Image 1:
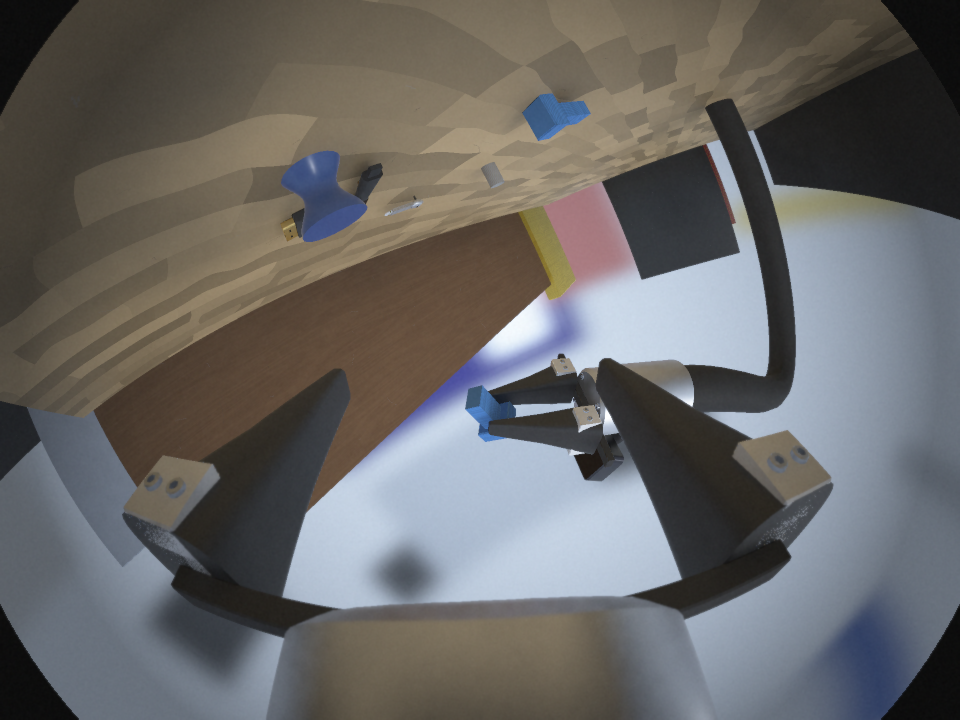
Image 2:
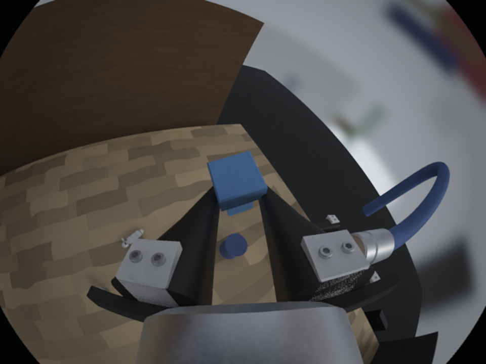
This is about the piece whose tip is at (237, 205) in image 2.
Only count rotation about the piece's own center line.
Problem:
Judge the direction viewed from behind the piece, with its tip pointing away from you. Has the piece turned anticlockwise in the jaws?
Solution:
yes
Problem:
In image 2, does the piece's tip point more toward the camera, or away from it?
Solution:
away
